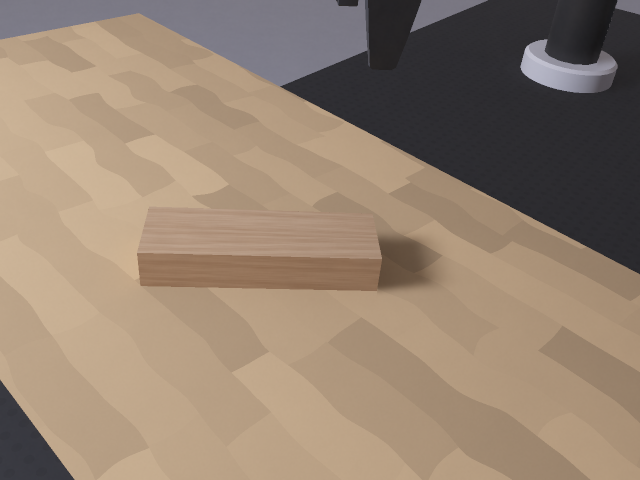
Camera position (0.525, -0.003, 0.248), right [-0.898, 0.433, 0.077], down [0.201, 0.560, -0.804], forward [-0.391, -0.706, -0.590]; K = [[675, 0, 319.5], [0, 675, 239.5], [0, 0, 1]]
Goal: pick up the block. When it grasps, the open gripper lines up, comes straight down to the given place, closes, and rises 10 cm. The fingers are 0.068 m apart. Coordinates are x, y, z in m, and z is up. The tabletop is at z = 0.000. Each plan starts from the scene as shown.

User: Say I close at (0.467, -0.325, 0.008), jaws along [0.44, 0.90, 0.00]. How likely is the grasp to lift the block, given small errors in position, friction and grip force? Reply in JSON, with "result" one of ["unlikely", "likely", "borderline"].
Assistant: {"result": "unlikely"}

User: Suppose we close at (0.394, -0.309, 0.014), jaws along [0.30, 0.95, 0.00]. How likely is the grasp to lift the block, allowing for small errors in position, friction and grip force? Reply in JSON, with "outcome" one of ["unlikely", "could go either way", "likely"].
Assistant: {"outcome": "unlikely"}

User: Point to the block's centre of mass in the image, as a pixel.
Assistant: (261, 248)

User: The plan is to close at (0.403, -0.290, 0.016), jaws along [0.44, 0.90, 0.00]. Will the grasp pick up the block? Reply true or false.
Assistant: true

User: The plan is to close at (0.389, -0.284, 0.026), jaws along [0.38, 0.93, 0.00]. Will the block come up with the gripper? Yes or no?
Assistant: No

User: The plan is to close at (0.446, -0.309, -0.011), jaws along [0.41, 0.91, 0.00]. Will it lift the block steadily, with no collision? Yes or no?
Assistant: No

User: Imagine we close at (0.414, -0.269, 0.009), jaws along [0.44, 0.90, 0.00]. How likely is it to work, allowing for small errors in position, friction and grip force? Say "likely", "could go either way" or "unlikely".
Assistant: unlikely

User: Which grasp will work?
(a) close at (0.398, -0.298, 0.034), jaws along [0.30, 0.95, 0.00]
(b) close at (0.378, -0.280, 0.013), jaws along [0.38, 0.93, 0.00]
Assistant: (b)

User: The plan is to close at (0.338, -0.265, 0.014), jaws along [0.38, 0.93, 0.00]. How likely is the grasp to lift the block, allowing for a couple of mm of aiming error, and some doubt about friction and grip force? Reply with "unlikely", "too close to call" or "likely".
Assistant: too close to call
